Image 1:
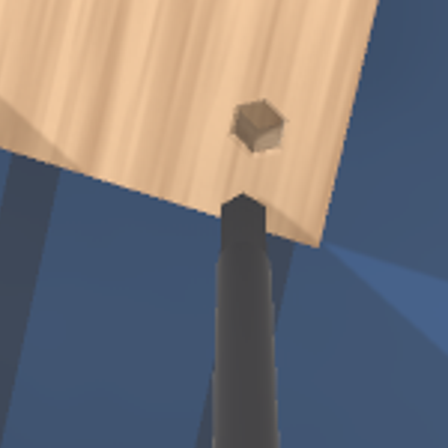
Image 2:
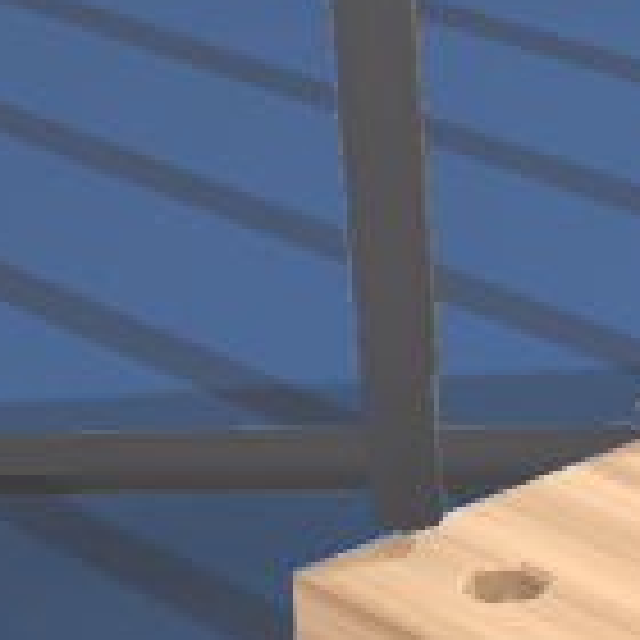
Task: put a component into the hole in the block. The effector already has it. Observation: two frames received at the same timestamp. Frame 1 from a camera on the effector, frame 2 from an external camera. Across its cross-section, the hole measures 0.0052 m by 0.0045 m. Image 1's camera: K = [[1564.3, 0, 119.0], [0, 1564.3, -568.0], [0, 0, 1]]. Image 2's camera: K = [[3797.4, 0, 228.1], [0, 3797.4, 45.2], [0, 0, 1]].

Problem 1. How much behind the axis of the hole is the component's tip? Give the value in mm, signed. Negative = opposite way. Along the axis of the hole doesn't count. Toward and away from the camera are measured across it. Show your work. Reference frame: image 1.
Image 1: tip at (243, 216), hole at (258, 129)
Image 2: tip at (408, 516), hole at (503, 581)
Let g be the gap along the axis, d the offset away from image 1's camera, and s the offset to the right in image 1
s ≈ -0.1 mm
In image 1 it looks 7.9 mm out along the axis: 0.41 g + 0.91 d = 7.9
In image 2 it looks 3.9 mm out along the axis: 0.9 g + 0.31 d - 0.3 s = 3.9
Solving: g = 1.6 mm, d = 8.0 mm
Answer: 8.0
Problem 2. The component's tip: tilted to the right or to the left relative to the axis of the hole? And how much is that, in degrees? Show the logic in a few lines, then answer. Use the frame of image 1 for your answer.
Tip at (243, 216)
30 mm back along its center line: (245, 399)
If it were straight, that would be at (210, 410)
The difference has a component of 33.1 px to the right
At about 13.32 px/mm, that's 33.1 / 13.32 = 2.5 mm
Its rear end leans asin(2.5 / 30) = 5° that way, so its tip points to the left
Answer: 5° left
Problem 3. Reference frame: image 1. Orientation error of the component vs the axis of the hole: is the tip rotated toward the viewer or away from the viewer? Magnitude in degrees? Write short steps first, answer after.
Tip at (243, 216)
30 mm back along its center line: (245, 399)
If it were straight, that would be at (210, 410)
The difference has a component of 18.8 px toward the viewer
At about 12.85 px/mm, that's 18.8 / 12.85 = 1.5 mm
Its rear end leans asin(1.5 / 30) = 3° that way, so its tip points away from the viewer
Answer: 3° away
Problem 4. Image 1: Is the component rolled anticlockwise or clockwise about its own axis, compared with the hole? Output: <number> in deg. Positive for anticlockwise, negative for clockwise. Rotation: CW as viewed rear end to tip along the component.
14
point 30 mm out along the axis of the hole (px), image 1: (229, 298)
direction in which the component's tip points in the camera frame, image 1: [0.07, 0.03, 1.00]
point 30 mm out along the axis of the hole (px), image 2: (487, 84)
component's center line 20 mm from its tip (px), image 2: (386, 209)
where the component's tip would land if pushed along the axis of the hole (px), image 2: (409, 541)
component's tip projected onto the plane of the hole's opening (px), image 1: (244, 208)
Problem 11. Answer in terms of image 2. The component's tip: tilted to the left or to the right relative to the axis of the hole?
right
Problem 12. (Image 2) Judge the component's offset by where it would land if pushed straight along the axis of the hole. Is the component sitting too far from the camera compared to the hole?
Yes
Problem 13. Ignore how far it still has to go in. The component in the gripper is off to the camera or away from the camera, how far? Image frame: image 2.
Away from the camera, 5.8 mm.
